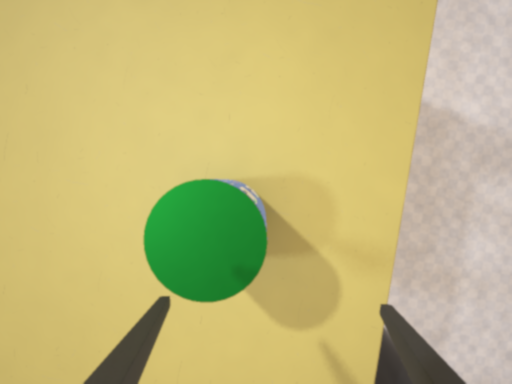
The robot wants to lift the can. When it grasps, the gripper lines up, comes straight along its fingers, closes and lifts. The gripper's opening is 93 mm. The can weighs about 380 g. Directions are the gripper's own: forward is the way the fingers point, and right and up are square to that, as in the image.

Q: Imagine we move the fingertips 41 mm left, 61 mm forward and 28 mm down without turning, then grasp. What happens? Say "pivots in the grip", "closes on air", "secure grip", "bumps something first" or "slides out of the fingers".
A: slides out of the fingers

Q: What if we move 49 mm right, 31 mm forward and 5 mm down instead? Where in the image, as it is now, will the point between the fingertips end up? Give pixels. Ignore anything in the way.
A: (362, 278)

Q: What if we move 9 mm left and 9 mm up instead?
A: (253, 287)

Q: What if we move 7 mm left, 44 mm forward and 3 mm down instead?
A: (259, 259)
